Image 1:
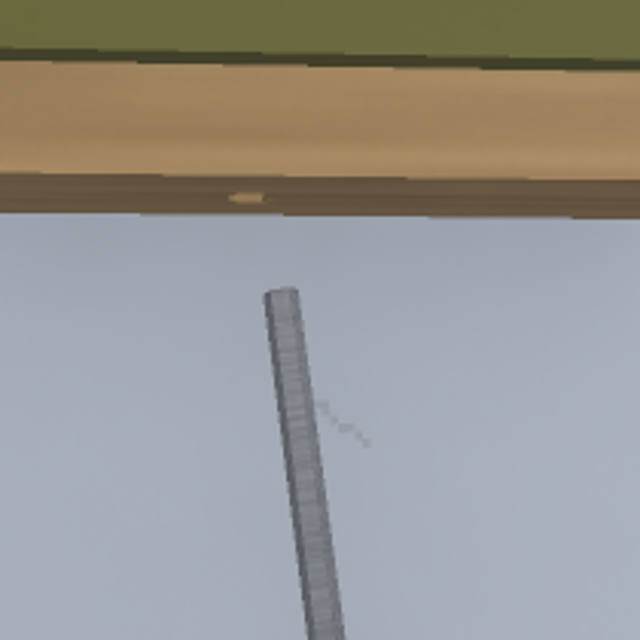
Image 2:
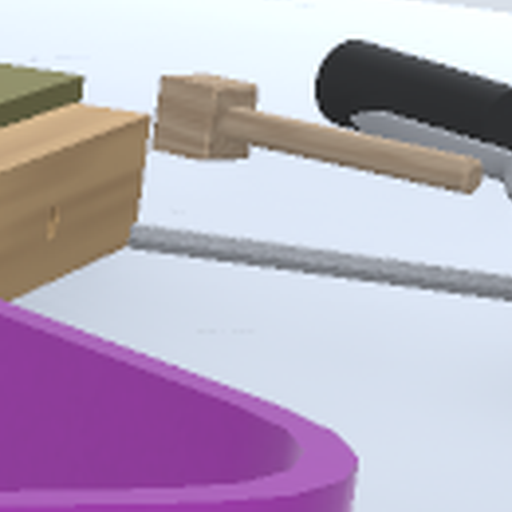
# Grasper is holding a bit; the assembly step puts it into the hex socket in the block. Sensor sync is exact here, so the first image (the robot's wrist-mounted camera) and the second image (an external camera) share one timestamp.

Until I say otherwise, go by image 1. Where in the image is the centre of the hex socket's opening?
[251, 198]

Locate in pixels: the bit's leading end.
[280, 290]

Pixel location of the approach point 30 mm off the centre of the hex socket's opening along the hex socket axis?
[244, 547]

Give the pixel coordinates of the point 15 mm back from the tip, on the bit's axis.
[303, 462]

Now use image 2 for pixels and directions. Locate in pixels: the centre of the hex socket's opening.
[52, 223]

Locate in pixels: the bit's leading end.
[130, 235]

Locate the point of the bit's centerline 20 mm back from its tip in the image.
[312, 260]

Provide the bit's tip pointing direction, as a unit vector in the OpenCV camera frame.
[-0.96, -0.15, 0.25]

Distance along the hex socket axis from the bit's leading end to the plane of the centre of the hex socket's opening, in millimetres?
8 mm

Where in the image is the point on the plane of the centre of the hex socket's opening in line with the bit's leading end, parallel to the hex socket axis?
[59, 223]

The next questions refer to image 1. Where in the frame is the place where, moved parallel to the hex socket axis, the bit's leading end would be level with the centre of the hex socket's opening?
[281, 199]

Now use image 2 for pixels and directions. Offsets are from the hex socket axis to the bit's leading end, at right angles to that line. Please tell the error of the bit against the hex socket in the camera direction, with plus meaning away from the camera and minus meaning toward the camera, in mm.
+3 mm

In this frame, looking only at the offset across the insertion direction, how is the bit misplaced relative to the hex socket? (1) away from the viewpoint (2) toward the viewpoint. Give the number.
1

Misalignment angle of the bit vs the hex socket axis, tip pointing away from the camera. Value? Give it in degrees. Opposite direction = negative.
-8

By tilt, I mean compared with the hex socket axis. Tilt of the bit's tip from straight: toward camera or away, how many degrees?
Toward, 8°

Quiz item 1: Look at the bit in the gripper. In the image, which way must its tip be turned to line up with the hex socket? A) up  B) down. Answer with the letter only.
A

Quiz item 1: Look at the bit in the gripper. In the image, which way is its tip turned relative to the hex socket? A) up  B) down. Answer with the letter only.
B

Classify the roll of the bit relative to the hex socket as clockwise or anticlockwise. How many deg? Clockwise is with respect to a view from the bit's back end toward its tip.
Can't tell exactly from this view: somewhere between 13° clockwise and 20° anticlockwise. I'd look again from closer, or from another side.

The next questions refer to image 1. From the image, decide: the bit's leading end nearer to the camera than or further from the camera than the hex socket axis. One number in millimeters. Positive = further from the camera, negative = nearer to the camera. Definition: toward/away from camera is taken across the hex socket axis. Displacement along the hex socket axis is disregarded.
0
